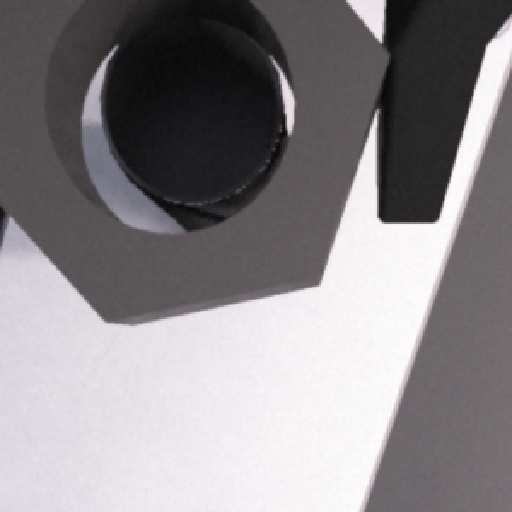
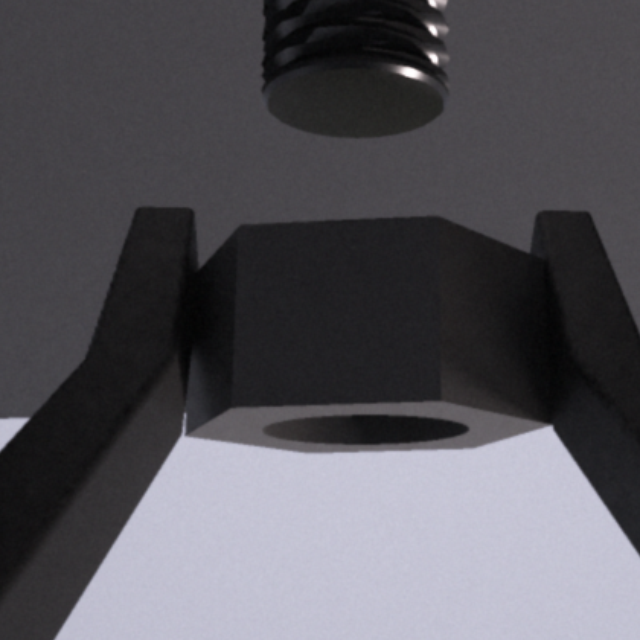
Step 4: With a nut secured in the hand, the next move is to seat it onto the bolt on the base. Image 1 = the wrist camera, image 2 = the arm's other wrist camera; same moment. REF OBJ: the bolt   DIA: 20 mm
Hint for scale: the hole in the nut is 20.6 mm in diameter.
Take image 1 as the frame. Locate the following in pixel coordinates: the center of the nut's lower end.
(190, 134)

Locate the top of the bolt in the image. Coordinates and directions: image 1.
(191, 107)

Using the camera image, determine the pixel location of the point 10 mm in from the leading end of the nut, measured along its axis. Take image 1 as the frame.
(178, 117)

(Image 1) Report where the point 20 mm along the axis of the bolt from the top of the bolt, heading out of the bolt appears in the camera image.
(171, 69)

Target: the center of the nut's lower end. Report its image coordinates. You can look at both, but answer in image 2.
(367, 266)

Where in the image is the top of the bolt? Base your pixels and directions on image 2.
(356, 105)

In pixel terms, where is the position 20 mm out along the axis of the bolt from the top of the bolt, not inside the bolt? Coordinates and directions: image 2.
(356, 293)

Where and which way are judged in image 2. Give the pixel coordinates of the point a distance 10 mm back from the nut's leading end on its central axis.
(366, 361)

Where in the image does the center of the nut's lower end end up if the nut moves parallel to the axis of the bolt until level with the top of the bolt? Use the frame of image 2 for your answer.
(366, 124)

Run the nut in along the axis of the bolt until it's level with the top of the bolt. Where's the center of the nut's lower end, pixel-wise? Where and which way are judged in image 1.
(203, 157)

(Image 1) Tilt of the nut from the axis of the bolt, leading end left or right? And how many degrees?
1° right

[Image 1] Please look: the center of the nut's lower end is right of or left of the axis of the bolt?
right

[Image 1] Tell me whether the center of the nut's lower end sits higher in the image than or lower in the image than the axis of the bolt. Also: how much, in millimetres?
5.0 mm lower

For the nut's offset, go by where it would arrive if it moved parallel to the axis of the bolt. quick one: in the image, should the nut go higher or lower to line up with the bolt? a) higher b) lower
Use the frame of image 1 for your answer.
a

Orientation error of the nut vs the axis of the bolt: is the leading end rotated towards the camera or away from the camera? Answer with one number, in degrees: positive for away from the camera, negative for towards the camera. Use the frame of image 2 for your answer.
0
